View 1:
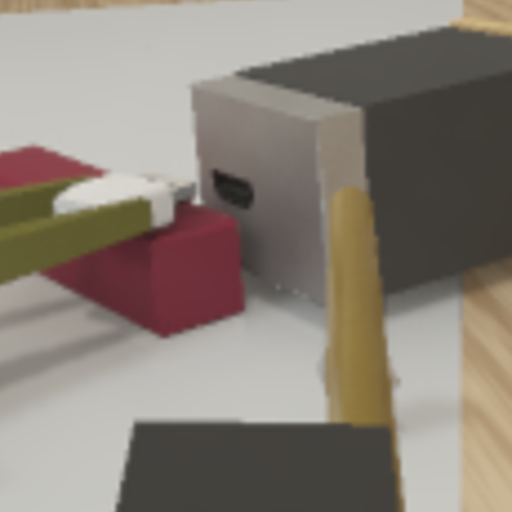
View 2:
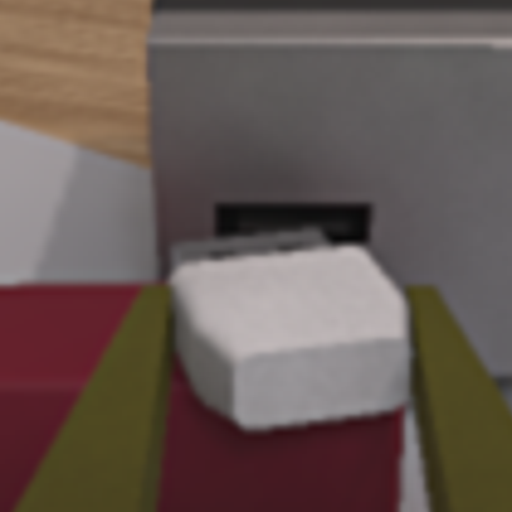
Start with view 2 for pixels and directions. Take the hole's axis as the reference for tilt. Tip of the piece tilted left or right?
Left
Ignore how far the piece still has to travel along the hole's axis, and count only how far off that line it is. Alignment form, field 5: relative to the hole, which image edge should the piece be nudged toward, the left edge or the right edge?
Right edge
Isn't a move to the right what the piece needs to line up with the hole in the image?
Yes
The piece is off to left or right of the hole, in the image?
Left
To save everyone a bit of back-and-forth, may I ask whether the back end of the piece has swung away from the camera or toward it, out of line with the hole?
Toward
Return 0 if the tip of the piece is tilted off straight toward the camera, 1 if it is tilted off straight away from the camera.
1
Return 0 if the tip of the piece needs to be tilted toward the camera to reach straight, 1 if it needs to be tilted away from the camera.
0
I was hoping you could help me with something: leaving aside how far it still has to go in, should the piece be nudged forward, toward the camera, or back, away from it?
back
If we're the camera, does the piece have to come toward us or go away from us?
away from us
